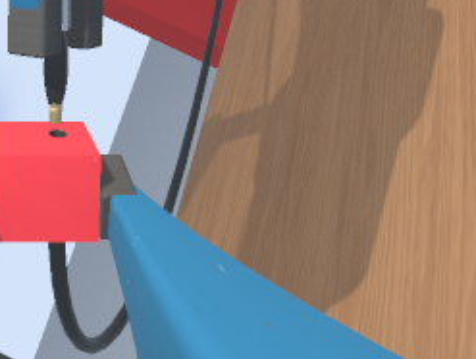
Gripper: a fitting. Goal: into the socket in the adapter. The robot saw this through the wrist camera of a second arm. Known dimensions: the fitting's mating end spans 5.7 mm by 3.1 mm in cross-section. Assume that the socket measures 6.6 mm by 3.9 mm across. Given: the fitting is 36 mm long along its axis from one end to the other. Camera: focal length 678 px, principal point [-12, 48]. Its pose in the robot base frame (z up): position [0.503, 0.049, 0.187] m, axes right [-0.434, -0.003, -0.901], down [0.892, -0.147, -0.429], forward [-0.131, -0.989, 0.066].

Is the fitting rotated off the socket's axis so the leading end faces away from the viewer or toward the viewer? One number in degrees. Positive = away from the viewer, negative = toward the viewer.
-2.1
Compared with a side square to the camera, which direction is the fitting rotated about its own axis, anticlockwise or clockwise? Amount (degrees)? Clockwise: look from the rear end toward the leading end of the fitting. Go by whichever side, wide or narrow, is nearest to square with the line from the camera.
Can't tell exactly from this view: somewhere between 24.0° clockwise and 15.0° anticlockwise. I'd look again from closer, or from another side.
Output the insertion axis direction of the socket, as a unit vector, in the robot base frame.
[0.86, -0.30, -0.41]
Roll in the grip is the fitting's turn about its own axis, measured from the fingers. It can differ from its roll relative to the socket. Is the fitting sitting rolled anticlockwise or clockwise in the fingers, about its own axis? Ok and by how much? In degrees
Unclear from this view: somewhere between 9.0° anticlockwise and 48.0° anticlockwise. I'd look again from closer, or from another side.
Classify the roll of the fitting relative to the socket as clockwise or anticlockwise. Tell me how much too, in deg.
Unclear from this view: somewhere between 16.0° clockwise and 23.0° anticlockwise. I'd look again from closer, or from another side.
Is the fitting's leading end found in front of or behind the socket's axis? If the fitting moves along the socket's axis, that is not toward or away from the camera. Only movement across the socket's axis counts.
behind
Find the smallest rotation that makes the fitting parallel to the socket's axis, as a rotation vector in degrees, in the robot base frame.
[-1, 0, -2]
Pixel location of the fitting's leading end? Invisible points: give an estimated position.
[55, 121]
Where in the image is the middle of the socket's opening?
[57, 133]
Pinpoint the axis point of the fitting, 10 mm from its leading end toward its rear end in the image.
[56, 81]
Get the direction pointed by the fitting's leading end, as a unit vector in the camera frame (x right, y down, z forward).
[0.00, 0.99, 0.12]
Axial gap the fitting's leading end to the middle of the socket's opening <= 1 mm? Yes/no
yes
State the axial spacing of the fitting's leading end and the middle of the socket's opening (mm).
0.2
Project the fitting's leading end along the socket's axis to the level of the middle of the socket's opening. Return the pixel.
[55, 122]
